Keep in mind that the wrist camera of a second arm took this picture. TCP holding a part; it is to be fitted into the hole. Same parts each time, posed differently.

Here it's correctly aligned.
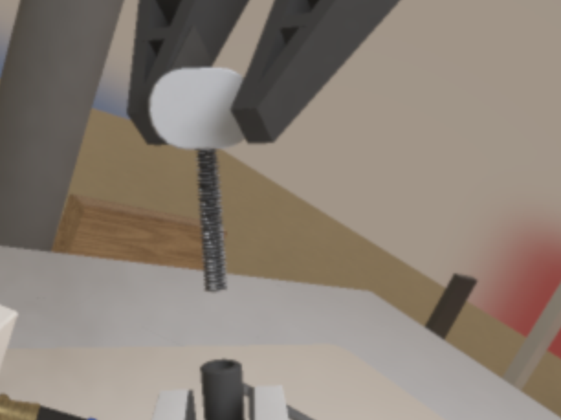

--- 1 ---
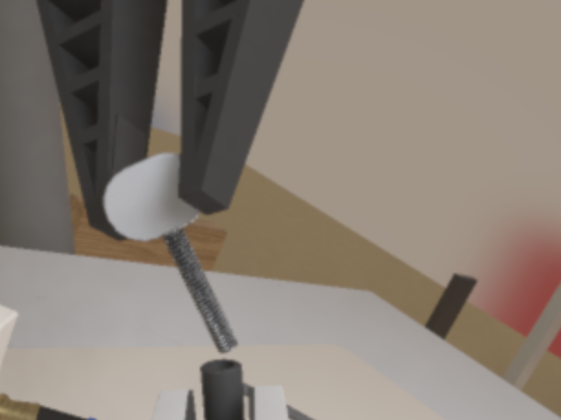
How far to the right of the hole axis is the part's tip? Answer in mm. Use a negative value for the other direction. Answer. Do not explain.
1.8

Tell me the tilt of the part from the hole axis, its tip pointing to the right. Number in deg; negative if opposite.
21
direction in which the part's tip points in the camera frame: [0.37, 0.82, 0.43]

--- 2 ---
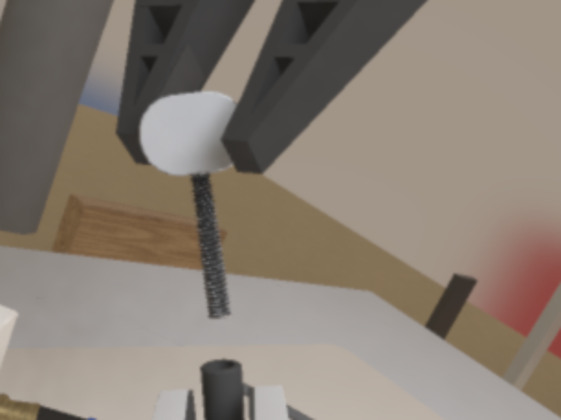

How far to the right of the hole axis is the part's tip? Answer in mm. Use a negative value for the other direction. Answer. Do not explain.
0.5

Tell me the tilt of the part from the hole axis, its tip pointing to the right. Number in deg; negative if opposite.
4
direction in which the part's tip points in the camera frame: [0.11, 0.95, 0.29]

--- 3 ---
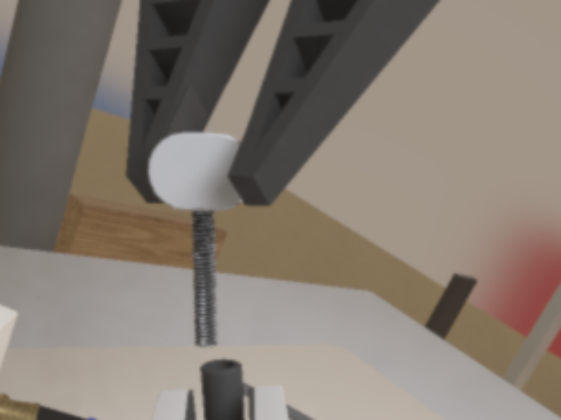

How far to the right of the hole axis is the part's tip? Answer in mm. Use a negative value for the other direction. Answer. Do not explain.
-2.8

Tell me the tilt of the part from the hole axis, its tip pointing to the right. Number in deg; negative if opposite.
-3
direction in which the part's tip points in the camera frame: [-0.02, 0.93, 0.35]

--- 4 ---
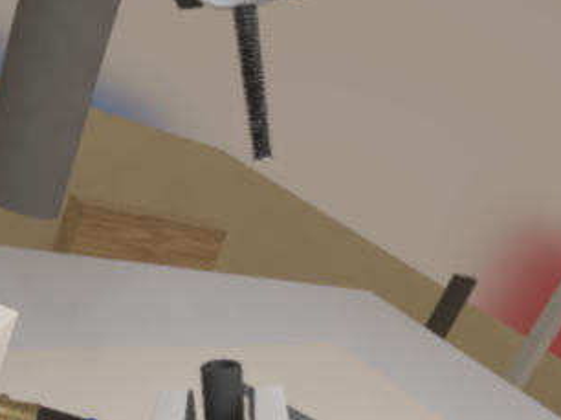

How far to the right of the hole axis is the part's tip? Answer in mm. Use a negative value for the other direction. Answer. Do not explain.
11.0

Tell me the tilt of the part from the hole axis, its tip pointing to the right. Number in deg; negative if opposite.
5
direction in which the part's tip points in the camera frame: [0.12, 0.95, 0.30]

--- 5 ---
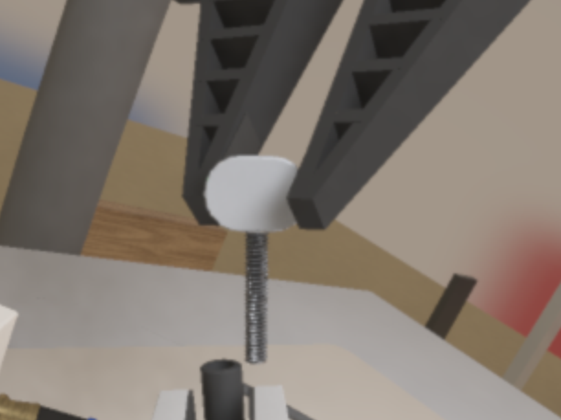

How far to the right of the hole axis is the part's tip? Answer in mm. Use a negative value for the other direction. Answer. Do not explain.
7.5

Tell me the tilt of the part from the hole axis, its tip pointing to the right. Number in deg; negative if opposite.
-3
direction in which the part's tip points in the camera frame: [-0.02, 0.93, 0.37]

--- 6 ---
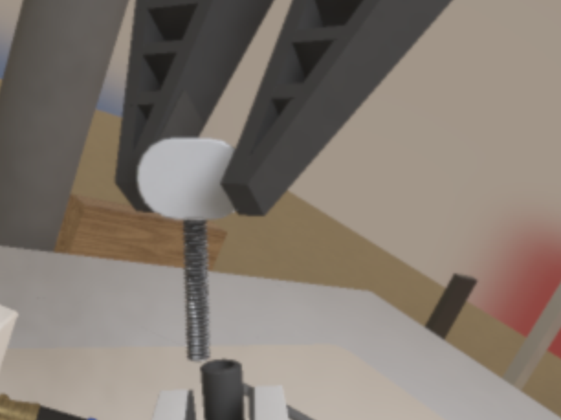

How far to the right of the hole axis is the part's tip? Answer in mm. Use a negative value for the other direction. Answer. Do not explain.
-4.5

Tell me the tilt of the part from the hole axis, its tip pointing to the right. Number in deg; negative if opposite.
-3
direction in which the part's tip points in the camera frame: [-0.02, 0.93, 0.36]
